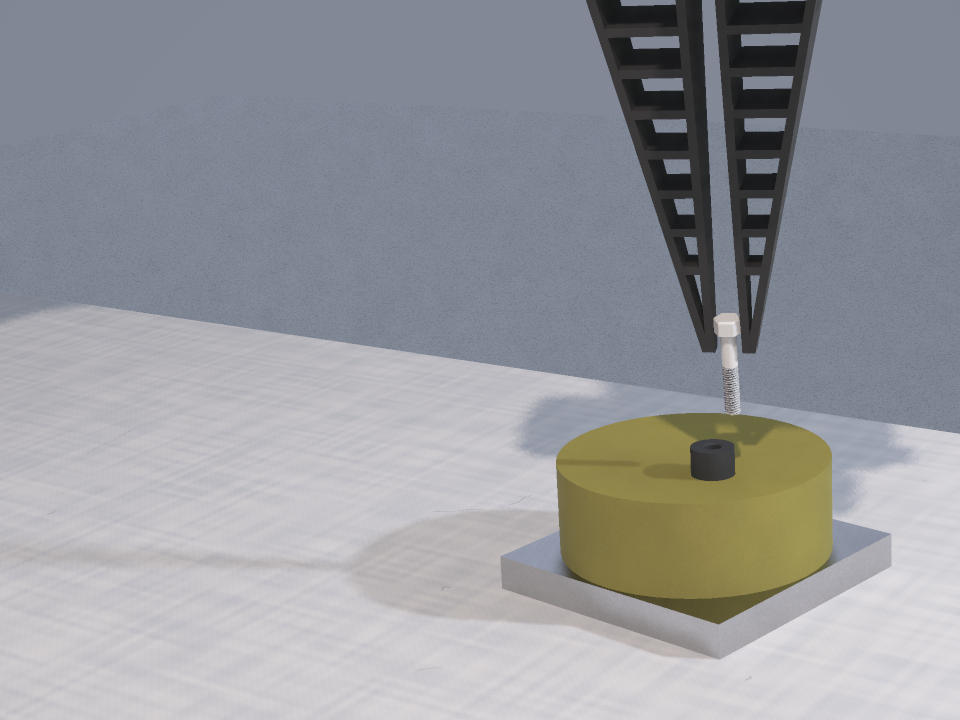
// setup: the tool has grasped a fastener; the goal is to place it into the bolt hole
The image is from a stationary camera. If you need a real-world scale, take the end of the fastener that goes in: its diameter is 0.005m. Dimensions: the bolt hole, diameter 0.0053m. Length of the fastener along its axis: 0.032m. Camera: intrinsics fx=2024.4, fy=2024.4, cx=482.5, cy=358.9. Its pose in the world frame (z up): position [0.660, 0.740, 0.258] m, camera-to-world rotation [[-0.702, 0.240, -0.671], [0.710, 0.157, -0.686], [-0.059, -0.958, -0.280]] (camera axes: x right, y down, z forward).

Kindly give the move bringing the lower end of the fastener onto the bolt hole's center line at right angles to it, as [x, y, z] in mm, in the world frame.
[6.6, -3.3, 0.0]

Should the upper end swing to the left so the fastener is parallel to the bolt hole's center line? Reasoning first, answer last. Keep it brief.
Tip at (732,411)
30 mm back along its center line: (727,324)
If it were straight, that would be at (730,318)
The difference has a component of 3.2 px to the left
At about 3.3 px/mm, that's 3.2 / 3.3 = 1.0 mm
Its upper end leans asin(1.0 / 30) = 2° that way, so its tip points to the right
So: No

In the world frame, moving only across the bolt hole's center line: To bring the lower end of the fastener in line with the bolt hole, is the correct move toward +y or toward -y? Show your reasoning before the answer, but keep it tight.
Move to the right ≈ -6.7 mm, along [-0.62, 0.78, 0.00]
Move away from the viewer ≈ -3.1 mm, along [-0.78, -0.62, 0.00]
y: -6.7 × 0.78 + -3.1 × -0.62 = -3.3 mm
So: -y

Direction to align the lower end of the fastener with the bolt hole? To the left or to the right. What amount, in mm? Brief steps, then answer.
Tip at (732,411), bolt hole at (712,446)
Gap along the axis ≈ 10.0 mm
Pushed straight in, it lands at (733,442)
Its miss has a component of 21.6 px to the right
Scale that way ≈ 3.23 px/mm
Offset = 21.6 / 3.23 = 6.7 mm
So: 6.7 mm left

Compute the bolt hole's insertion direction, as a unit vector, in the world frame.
[0.00, 0.00, -1.00]

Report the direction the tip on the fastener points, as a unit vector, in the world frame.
[-0.14, -0.07, -0.99]

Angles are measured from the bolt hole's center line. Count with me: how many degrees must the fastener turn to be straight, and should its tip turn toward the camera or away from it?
9 degrees, toward the camera.

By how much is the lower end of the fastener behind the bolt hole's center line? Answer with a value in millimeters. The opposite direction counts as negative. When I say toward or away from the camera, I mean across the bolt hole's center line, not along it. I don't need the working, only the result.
3.1

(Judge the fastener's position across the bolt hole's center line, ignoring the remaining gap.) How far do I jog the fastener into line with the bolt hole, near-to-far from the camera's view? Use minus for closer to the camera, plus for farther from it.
-3.1 mm

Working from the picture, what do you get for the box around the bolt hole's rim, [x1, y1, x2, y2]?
[703, 443, 720, 448]

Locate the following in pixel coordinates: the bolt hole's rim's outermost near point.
(712,448)

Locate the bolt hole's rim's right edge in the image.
(720,446)

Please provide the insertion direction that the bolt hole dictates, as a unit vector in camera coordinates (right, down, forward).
[0.06, 0.96, 0.28]

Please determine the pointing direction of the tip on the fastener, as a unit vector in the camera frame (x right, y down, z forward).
[0.11, 0.90, 0.42]
